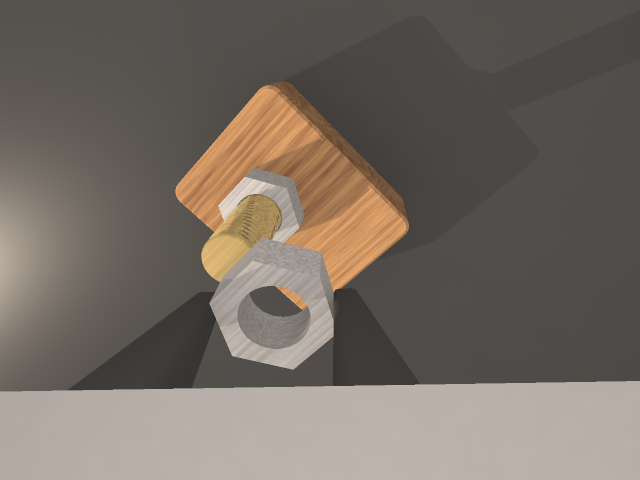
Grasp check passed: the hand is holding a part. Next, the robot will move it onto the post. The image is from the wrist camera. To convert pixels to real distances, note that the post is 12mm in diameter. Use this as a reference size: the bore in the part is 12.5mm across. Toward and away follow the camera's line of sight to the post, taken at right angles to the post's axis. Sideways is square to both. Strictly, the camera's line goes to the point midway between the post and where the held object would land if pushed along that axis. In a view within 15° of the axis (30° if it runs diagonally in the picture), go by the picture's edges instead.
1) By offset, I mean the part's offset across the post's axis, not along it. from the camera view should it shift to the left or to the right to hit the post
to the left
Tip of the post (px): (228, 260)
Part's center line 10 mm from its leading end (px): (274, 317)
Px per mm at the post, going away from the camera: 4.2
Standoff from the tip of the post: 6.7 mm
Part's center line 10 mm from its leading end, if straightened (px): (269, 317)
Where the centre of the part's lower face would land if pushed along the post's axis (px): (286, 272)
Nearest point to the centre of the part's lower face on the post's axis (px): (217, 275)
